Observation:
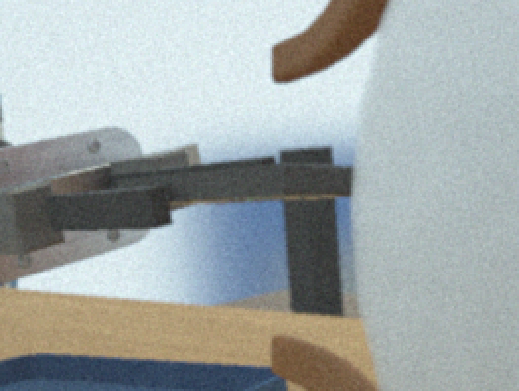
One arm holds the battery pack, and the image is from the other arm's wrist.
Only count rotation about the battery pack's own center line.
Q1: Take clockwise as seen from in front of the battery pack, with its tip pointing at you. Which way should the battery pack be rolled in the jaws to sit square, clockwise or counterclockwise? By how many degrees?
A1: counterclockwise, 13.3°
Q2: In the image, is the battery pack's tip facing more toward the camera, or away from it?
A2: toward
